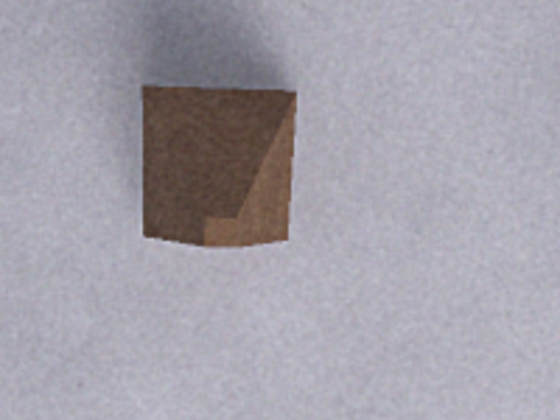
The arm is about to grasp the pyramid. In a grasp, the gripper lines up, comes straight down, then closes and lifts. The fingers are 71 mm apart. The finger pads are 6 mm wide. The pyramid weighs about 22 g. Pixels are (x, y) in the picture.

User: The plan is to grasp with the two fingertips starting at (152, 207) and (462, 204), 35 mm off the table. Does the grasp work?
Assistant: Yes
